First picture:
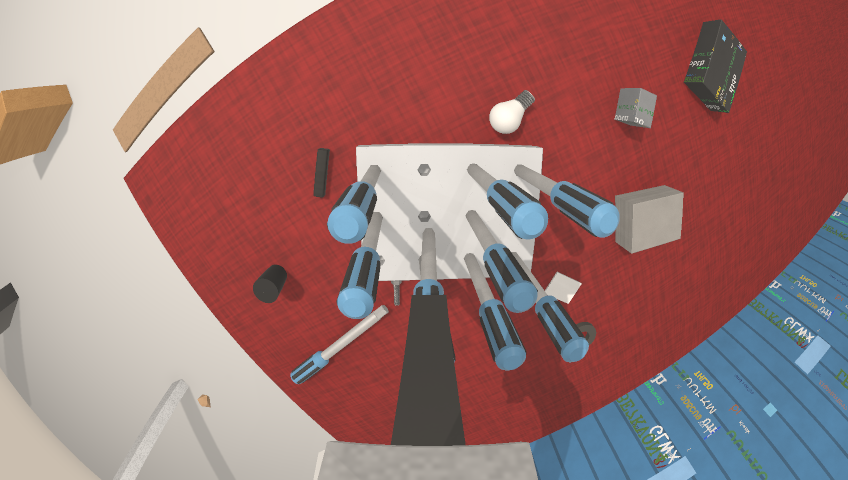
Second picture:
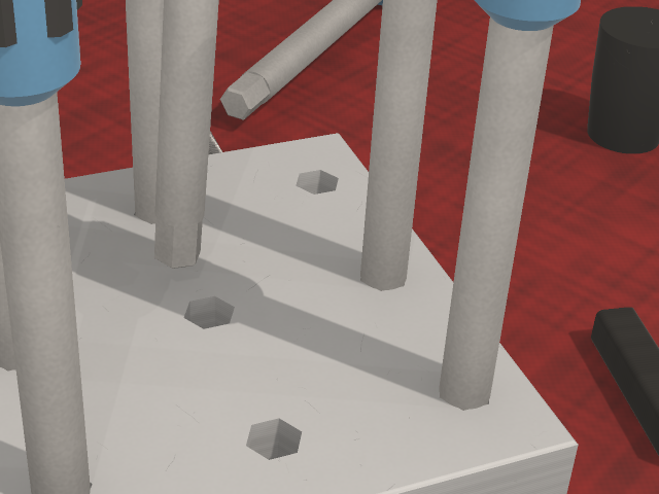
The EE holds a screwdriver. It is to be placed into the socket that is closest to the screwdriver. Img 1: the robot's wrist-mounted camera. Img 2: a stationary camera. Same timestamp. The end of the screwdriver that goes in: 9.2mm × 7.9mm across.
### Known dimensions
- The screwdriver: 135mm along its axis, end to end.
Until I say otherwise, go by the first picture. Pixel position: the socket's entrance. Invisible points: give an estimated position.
[424, 216]

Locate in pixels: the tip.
[428, 232]

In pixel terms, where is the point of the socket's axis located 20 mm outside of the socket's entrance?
[426, 225]

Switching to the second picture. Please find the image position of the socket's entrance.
[209, 312]

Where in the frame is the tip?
[177, 257]

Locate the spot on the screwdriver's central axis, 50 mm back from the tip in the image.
[190, 15]

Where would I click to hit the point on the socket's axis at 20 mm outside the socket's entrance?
[208, 225]

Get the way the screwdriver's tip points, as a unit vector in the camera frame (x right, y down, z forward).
[-0.11, 0.82, 0.56]

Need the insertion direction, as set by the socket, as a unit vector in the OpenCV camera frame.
[-0.05, 0.81, 0.59]

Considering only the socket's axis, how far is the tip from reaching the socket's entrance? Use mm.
6 mm

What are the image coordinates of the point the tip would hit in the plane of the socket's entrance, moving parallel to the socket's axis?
[177, 281]

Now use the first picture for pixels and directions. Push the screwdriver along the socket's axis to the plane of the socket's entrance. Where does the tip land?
[428, 230]

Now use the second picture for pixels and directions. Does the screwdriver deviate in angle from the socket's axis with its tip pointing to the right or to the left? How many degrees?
left, 4 degrees

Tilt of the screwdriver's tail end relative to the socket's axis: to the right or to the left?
right

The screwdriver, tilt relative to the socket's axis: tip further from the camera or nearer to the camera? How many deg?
nearer, 1 degree

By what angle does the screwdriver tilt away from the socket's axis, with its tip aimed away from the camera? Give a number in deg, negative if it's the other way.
-1

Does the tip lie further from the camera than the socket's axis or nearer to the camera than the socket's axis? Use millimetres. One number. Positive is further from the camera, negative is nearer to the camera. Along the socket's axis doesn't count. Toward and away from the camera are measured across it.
10

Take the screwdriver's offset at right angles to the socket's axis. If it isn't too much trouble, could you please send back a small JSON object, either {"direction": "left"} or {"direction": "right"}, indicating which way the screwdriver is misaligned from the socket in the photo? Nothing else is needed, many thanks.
{"direction": "left"}

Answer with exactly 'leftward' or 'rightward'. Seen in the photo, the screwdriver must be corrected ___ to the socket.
rightward

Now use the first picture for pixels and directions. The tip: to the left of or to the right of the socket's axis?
right

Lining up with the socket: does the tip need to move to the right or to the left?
left

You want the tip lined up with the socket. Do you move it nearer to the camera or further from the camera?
nearer
